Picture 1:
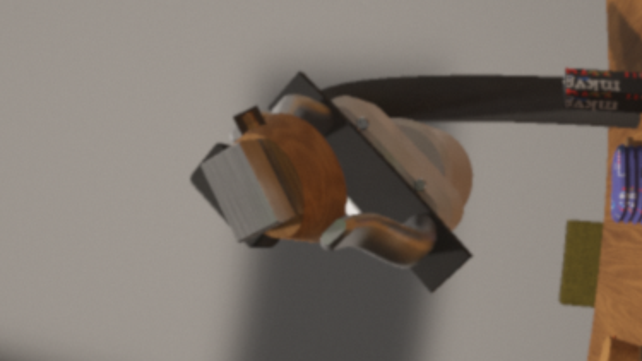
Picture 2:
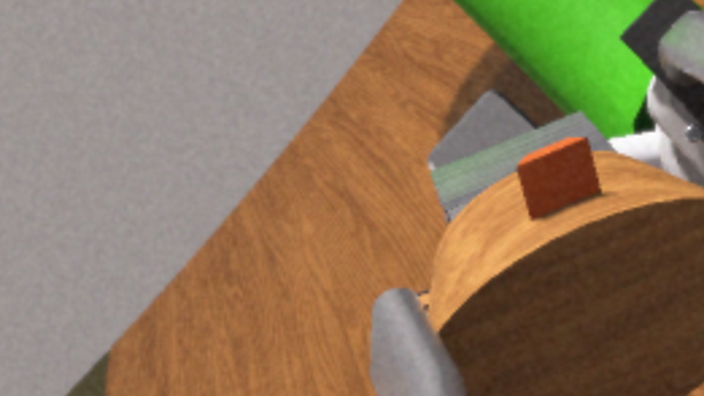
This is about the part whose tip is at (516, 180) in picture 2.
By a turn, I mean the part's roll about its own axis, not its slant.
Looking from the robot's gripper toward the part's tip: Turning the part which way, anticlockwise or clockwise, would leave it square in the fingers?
clockwise
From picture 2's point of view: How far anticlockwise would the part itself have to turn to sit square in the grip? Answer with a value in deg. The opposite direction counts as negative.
-18
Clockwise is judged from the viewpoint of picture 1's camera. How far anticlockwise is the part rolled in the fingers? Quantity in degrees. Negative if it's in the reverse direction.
-18
